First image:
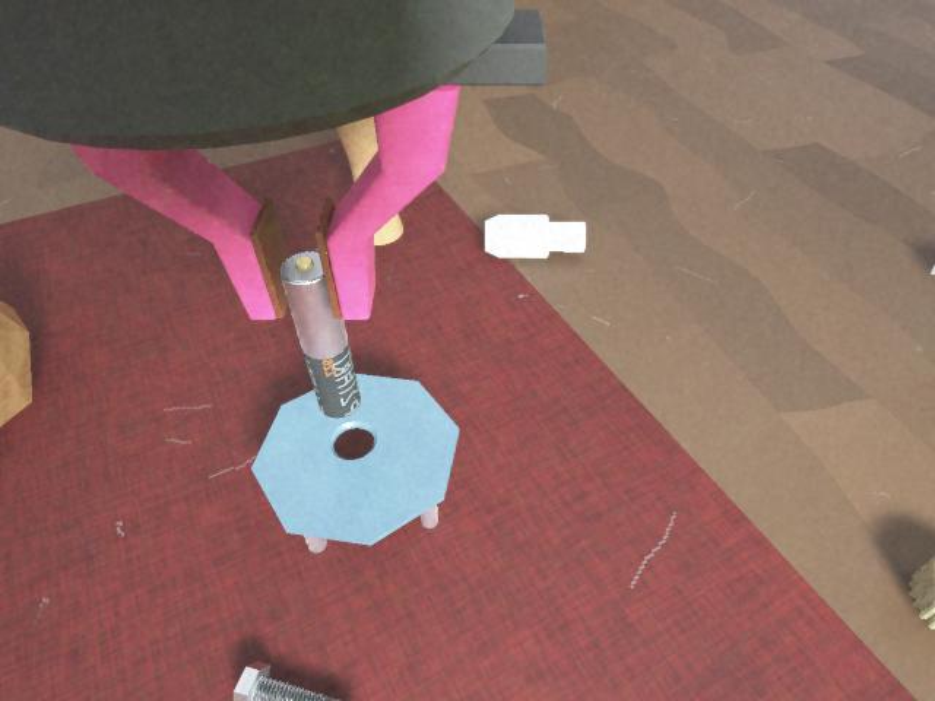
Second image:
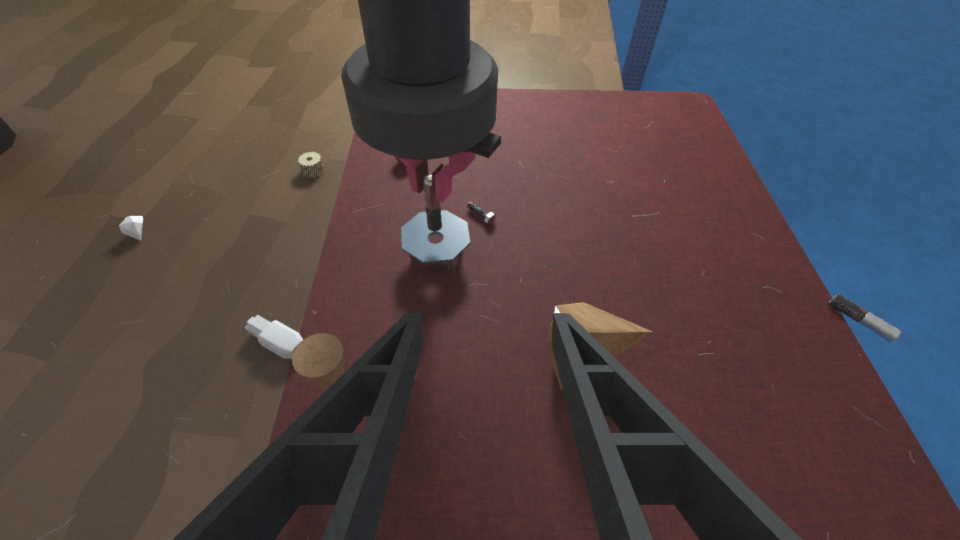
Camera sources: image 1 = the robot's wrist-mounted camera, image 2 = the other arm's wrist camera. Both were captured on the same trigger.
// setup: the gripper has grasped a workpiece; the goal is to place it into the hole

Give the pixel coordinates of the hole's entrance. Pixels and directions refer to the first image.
(353,440)

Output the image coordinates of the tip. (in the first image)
(340,402)

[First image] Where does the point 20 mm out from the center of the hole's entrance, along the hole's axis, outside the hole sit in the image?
(341,392)

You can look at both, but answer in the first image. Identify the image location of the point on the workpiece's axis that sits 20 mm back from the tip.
(326,348)

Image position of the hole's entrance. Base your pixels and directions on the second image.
(435,237)

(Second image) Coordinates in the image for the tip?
(434,226)

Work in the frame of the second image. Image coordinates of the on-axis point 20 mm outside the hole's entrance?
(433,218)

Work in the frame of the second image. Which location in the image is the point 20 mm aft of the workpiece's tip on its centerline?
(433,206)

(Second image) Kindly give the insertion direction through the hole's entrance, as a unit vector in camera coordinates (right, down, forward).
[-0.03, 0.63, 0.78]

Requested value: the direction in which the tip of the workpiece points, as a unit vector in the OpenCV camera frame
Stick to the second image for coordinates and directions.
[-0.03, 0.63, 0.78]

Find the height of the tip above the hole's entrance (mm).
14

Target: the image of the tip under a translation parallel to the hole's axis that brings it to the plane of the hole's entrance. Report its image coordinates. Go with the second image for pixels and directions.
(435,239)

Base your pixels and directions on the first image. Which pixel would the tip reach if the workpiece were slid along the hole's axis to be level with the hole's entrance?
(348,435)

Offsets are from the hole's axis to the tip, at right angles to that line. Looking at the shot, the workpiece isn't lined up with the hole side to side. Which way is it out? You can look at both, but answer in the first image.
Left

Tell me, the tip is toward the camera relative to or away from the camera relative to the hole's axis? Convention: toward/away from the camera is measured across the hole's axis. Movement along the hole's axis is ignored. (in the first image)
away

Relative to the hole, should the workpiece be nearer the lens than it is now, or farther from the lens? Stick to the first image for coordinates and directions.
Nearer

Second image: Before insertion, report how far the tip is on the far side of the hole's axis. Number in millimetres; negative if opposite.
-2

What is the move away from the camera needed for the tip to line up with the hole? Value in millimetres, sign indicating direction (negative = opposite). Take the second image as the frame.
2
